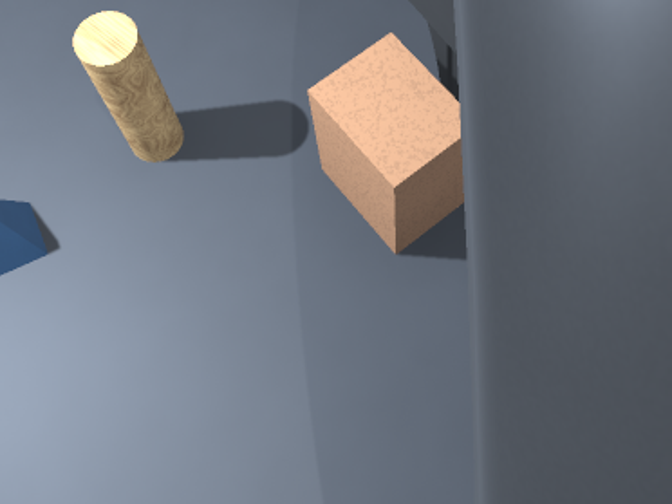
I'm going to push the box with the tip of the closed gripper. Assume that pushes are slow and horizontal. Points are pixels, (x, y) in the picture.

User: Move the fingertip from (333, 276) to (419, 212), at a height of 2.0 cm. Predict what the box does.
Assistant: It slides, and turns counterclockwise by about 30° (seen from above).
